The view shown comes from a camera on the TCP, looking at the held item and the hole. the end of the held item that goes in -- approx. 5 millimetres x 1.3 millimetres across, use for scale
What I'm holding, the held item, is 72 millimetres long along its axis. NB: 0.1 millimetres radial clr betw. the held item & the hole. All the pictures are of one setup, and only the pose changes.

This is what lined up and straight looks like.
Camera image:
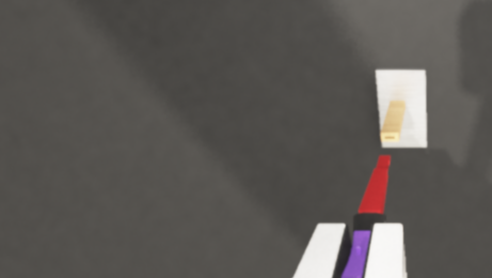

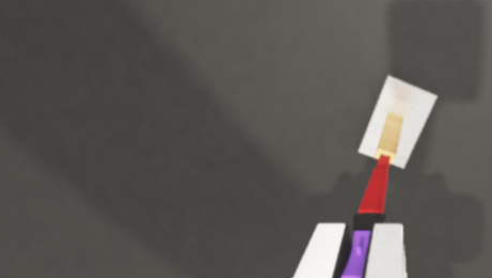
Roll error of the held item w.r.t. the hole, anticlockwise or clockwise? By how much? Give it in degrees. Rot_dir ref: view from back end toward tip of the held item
anticlockwise, 23.8°

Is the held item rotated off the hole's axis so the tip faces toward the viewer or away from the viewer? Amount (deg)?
away, 0.2°

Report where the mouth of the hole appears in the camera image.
(385, 156)

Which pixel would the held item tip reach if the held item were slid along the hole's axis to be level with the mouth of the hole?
(385, 156)

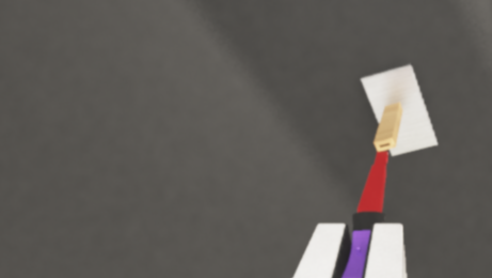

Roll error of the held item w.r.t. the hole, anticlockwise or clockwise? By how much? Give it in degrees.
clockwise, 15.5°

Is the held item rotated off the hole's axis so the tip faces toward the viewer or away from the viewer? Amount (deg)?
toward, 1.7°

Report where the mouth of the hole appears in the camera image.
(384, 145)

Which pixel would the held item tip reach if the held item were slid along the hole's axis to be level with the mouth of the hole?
(383, 148)

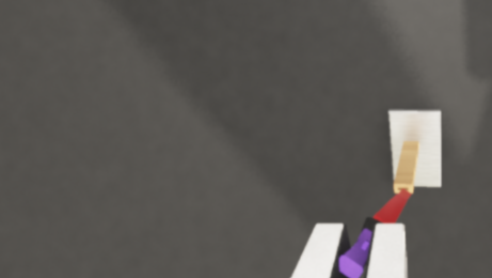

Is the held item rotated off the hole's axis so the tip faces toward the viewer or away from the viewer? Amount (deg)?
away, 17.5°

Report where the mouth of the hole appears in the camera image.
(403, 189)

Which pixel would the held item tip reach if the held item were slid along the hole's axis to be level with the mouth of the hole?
(407, 188)
